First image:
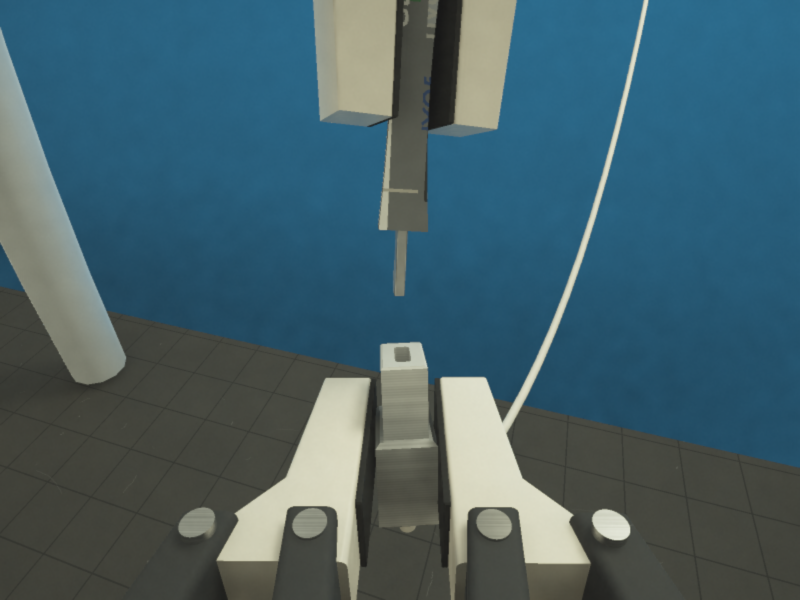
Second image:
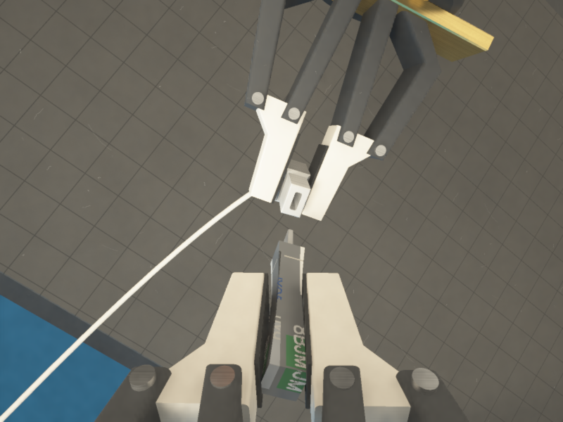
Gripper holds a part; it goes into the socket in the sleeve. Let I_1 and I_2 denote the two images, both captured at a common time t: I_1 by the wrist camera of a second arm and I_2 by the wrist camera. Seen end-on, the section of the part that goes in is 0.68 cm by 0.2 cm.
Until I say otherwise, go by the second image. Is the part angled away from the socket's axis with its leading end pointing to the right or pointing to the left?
Right
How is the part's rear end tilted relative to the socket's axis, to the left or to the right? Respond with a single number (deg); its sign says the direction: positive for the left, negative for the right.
6
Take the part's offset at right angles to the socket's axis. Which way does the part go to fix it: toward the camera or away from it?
Toward the camera, 9.9 mm.
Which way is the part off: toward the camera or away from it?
Away from the camera, 9.9 mm.
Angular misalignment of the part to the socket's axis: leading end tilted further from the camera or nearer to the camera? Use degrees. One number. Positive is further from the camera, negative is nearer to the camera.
0
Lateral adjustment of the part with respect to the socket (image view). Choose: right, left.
Right
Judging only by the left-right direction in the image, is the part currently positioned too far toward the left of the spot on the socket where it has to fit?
Yes
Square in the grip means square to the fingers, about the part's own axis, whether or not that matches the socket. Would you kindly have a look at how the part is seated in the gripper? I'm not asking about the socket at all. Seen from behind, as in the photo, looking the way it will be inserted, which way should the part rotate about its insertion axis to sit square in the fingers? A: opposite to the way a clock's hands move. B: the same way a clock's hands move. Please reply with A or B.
A
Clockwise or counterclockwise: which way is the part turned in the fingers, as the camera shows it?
clockwise
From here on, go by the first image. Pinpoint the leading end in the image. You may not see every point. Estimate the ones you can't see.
[398, 293]
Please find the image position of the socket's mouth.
[402, 354]
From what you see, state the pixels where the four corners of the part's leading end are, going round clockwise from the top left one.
[392, 290], [402, 290], [404, 296], [394, 296]
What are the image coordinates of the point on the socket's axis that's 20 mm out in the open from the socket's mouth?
[399, 245]
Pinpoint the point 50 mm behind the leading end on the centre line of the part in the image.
[412, 24]
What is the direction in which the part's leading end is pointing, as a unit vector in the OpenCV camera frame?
[-0.05, 0.98, 0.19]
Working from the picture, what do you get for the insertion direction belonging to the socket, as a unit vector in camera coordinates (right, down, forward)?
[0.03, 0.97, 0.25]
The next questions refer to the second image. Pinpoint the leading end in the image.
[288, 236]
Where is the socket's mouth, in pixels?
[295, 201]
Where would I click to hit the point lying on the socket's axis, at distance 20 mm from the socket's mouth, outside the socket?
[301, 224]
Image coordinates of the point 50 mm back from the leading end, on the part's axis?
[284, 340]
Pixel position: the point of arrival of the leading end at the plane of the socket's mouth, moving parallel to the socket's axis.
[286, 225]
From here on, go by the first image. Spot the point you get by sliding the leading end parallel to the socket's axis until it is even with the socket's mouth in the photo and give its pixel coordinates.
[399, 334]
